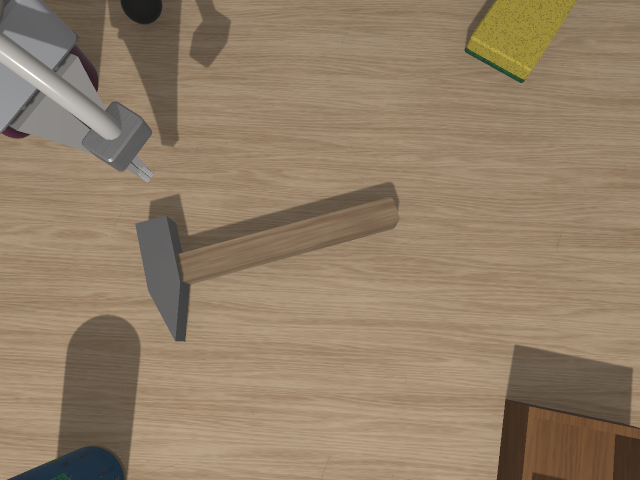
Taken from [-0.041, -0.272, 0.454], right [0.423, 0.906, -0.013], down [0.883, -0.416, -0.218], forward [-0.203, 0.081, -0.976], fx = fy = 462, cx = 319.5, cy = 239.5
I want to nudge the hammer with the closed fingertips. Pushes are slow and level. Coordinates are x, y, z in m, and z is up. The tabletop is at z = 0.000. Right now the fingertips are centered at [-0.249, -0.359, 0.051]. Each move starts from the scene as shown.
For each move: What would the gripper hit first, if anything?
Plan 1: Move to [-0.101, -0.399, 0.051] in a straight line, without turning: Nothing
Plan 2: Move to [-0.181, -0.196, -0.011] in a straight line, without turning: The table
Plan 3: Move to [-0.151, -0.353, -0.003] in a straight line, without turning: The hammer
